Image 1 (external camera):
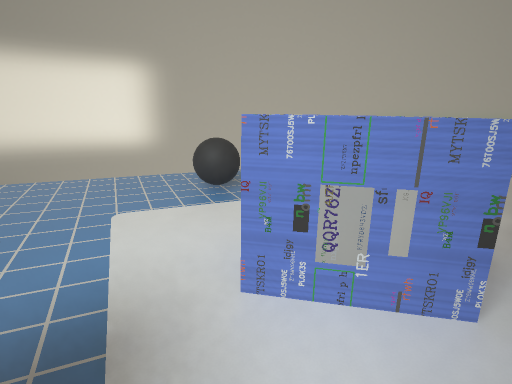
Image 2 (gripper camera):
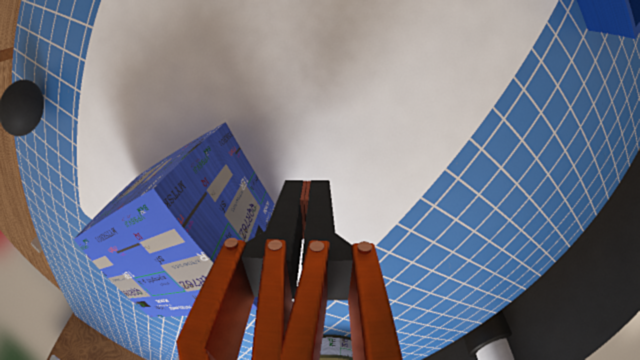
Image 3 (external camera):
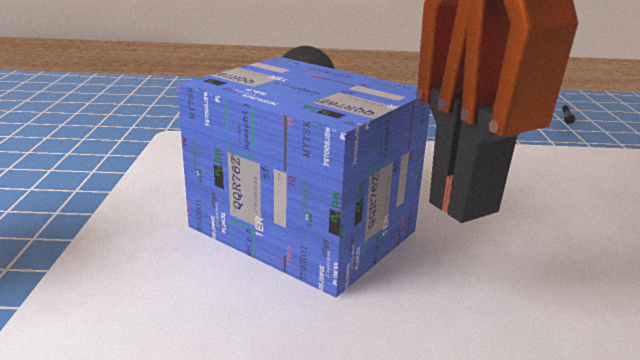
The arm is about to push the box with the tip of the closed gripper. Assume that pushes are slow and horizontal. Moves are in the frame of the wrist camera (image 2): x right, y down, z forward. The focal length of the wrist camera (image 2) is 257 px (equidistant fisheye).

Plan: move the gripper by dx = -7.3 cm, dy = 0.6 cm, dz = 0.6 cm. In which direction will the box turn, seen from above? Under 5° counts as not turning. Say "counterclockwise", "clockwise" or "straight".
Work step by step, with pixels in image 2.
The push goes from [307, 199] to [183, 207].
In image 2, it goes mostly left.
The center of mass is at [177, 228]. Projected to the push's height, it's at [172, 236].
The push's line passes above the center of mass.
Pushing left, above the center of mass, turns it counterclockwise.
Answer: counterclockwise

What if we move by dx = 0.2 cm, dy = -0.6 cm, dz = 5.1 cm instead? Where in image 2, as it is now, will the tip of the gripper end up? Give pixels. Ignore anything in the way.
[313, 186]

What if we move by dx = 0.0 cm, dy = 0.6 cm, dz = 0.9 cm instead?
[308, 209]
